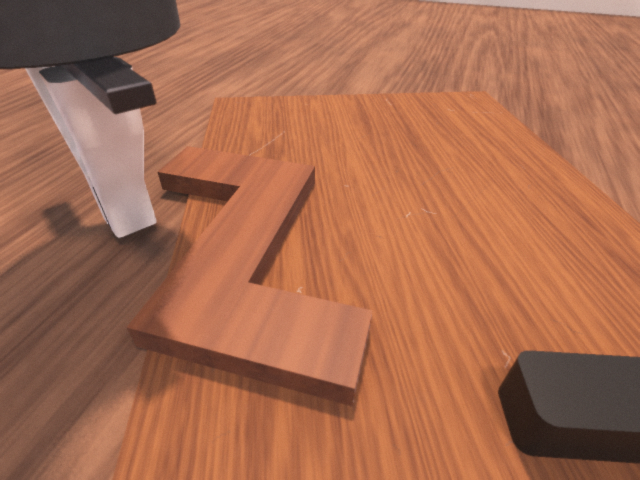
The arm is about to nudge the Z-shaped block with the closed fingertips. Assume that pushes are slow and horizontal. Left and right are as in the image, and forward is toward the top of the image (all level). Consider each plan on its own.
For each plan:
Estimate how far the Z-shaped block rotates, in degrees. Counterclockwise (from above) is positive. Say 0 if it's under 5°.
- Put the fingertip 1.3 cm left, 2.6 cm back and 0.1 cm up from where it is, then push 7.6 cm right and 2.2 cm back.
31
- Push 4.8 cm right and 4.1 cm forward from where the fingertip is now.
-24
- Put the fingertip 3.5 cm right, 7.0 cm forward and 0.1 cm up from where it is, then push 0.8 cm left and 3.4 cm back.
10
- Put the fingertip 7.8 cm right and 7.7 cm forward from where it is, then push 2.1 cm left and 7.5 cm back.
0
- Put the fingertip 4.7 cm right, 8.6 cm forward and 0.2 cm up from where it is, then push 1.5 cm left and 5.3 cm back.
11
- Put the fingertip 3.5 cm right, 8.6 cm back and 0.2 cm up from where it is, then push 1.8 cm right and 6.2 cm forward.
0
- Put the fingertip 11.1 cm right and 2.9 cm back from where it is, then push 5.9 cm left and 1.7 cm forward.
0
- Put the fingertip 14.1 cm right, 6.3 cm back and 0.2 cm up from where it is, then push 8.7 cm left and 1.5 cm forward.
-29
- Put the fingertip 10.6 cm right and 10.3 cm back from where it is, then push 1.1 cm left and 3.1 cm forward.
0
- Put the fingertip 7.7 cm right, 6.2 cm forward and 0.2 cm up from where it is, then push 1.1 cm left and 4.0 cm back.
0
